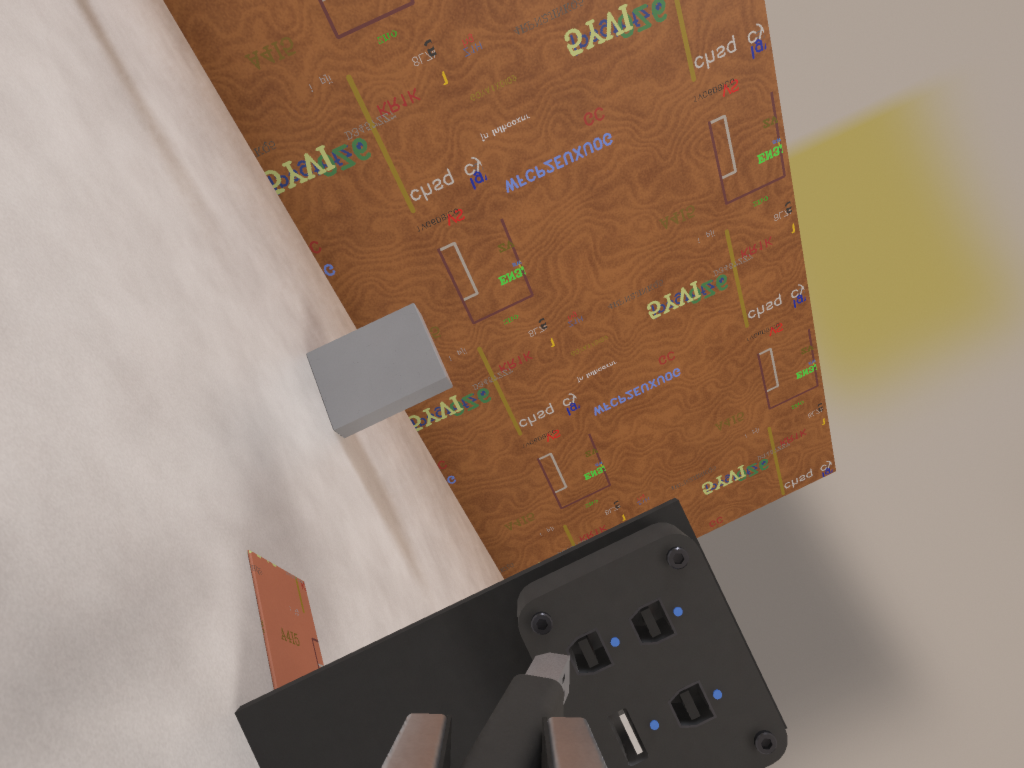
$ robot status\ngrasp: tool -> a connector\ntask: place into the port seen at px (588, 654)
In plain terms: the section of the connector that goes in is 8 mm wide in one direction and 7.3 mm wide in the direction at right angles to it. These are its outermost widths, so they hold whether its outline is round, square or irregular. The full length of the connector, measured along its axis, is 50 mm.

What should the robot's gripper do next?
Tilt the connector's rear end 19° right and 3° towards the camera, pivoting on its tip. Twist it 27° counterclockwise, as seen from its rear end. Shift the connector 8.4 mm right and 3.0 mm away from the camera. Then guide it straight in.
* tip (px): [552, 670]
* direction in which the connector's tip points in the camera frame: [0.29, -0.10, 0.95]
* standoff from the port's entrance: 12.2 mm
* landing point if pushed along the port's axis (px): [549, 650]
